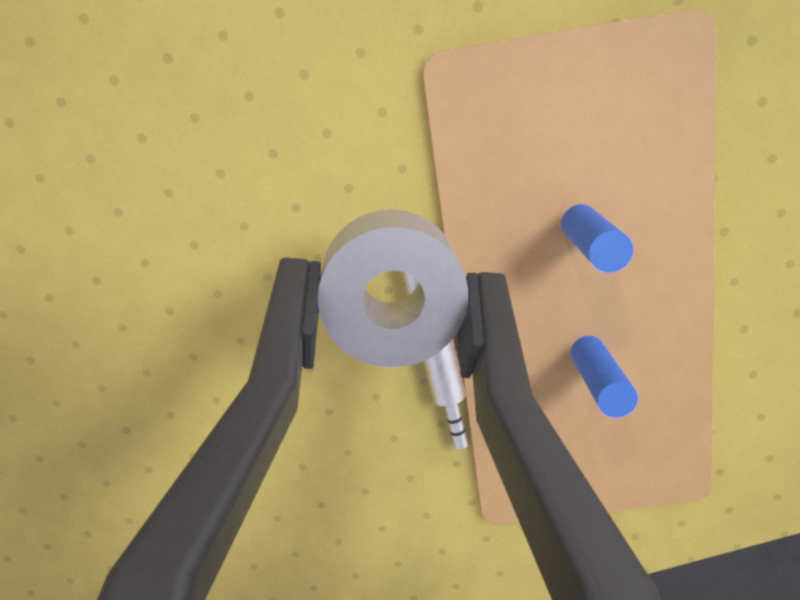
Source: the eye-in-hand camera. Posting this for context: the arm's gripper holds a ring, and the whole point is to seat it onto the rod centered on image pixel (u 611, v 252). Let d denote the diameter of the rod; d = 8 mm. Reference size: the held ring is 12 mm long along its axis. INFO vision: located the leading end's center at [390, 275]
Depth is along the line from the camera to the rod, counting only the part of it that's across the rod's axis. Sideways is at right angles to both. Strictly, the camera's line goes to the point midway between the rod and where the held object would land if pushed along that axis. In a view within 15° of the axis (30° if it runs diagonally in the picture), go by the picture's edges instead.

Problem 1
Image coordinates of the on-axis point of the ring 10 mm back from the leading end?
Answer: [393, 296]
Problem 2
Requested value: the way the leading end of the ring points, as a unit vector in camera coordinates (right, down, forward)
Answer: [-0.06, -0.37, 0.93]
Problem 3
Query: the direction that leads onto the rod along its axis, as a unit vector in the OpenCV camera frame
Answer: [0.01, -0.34, 0.94]
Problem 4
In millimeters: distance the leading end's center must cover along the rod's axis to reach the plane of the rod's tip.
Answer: 5 mm
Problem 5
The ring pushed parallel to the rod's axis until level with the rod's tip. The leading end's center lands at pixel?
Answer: [391, 267]
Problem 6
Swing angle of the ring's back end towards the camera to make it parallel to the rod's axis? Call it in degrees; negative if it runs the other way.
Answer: 2.9
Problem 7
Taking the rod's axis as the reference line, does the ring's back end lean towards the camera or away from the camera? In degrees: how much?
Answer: 2.9 degrees away
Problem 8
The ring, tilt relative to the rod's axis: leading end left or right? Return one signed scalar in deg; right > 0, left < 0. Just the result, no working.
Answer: -2.7
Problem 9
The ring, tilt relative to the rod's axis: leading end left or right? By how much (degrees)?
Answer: 2.7 degrees left
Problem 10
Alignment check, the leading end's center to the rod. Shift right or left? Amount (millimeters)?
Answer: 37 mm right
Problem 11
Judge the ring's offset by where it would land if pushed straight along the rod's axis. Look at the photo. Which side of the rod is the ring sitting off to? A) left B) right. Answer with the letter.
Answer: A
